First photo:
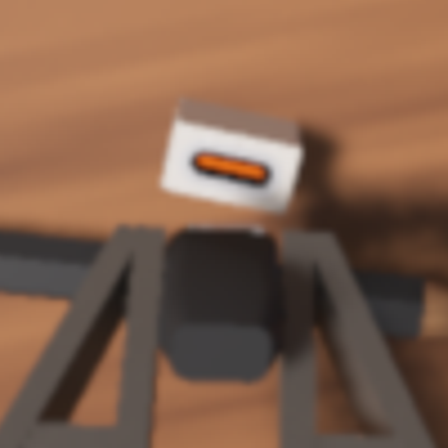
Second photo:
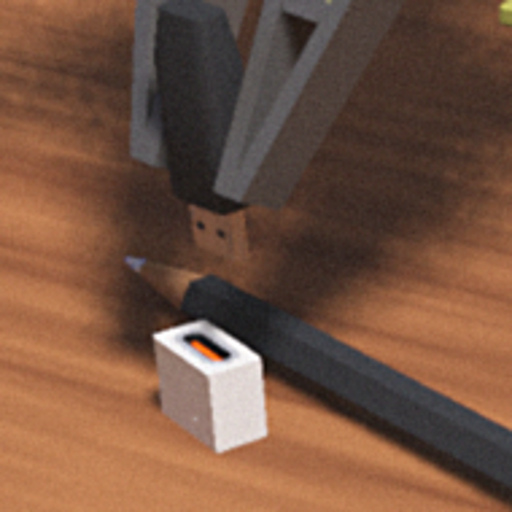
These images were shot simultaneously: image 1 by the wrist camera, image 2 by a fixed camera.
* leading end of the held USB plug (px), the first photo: [223, 237]
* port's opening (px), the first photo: [231, 168]
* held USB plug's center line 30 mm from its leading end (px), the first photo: [220, 353]
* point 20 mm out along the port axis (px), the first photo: [229, 233]
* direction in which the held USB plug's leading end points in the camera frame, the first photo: [-0.02, -0.24, 0.97]
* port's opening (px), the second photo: [206, 347]
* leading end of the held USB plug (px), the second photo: [222, 251]
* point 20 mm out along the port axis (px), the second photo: [191, 194]
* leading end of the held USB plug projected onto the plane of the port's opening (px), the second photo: [230, 339]
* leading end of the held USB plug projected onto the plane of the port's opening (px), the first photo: [224, 199]
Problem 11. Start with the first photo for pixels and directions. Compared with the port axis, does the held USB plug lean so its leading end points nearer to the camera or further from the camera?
further
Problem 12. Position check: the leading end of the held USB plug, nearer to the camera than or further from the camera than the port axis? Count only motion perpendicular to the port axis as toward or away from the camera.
further
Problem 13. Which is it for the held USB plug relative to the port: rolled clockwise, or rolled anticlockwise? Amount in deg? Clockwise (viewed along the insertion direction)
anticlockwise, 10°
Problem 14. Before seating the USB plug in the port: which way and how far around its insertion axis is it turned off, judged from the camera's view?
counterclockwise 10°
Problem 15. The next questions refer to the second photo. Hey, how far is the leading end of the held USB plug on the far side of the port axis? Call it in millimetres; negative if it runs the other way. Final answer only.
1.7
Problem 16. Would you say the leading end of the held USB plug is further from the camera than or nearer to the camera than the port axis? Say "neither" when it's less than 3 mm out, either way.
neither
